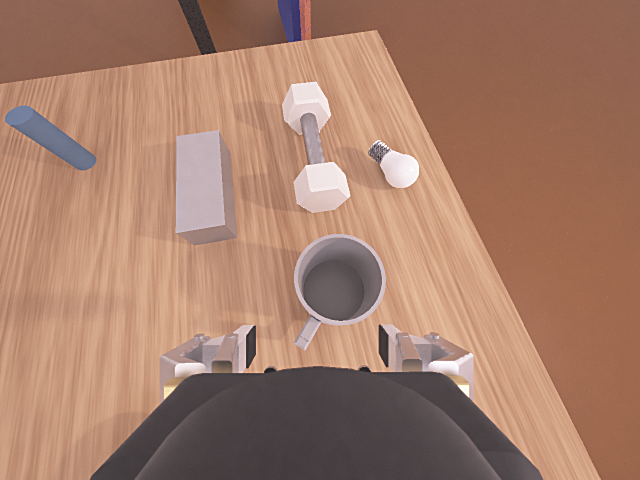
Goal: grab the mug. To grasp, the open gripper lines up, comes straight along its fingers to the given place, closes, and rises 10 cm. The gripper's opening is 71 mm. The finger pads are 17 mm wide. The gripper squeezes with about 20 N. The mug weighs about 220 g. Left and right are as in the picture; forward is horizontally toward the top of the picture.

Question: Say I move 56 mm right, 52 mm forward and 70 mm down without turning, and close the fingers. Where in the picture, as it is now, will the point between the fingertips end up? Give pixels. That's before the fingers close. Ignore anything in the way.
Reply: [377, 275]

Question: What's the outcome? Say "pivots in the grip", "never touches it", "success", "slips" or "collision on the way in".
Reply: success

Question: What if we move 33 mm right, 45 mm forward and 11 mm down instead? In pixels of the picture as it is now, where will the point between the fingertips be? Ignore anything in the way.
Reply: [366, 267]

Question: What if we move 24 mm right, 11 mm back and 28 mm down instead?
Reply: [352, 355]

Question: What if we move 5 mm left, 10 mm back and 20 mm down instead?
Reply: [309, 354]

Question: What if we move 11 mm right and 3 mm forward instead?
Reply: [336, 333]

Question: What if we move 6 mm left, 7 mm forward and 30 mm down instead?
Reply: [309, 326]

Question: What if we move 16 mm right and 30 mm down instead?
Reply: [339, 336]

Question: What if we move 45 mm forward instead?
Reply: [317, 264]
